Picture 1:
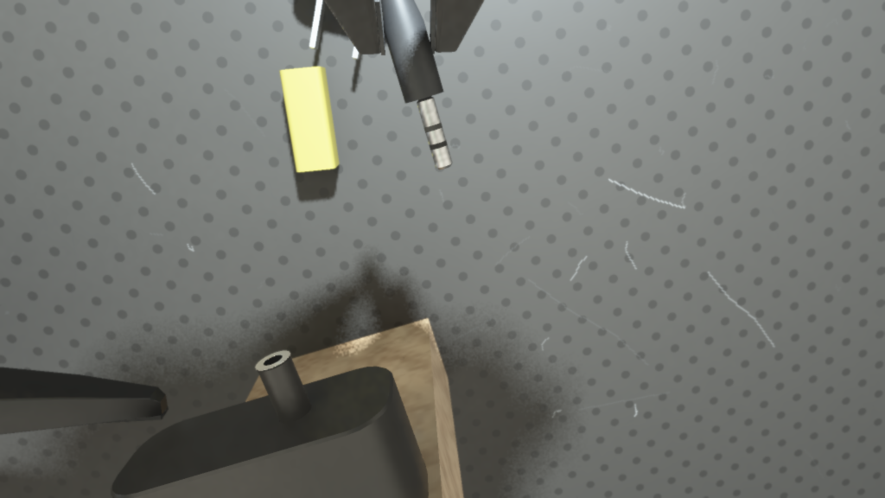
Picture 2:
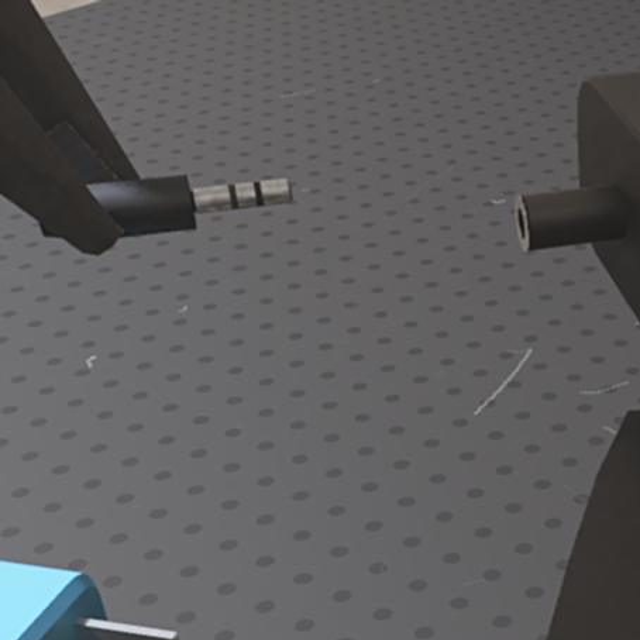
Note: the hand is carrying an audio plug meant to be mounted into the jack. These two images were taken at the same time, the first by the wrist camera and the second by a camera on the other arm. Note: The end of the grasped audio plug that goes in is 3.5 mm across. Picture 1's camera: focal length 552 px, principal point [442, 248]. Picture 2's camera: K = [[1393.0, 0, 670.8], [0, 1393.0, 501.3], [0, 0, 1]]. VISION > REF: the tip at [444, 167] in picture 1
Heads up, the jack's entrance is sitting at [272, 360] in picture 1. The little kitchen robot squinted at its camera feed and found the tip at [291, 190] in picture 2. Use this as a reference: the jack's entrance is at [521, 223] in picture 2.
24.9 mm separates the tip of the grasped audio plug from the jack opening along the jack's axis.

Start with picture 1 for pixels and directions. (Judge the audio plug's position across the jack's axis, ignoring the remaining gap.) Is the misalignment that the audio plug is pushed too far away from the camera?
Yes

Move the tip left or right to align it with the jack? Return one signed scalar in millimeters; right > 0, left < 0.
-44

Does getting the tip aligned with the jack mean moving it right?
no
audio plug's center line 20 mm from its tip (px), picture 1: [415, 65]
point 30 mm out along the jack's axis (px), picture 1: [211, 218]
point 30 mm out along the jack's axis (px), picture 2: [269, 255]
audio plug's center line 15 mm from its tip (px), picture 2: [184, 202]
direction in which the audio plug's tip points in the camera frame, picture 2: [0.95, -0.17, 0.25]
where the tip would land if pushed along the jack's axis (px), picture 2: [461, 170]
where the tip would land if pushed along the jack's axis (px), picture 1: [478, 280]
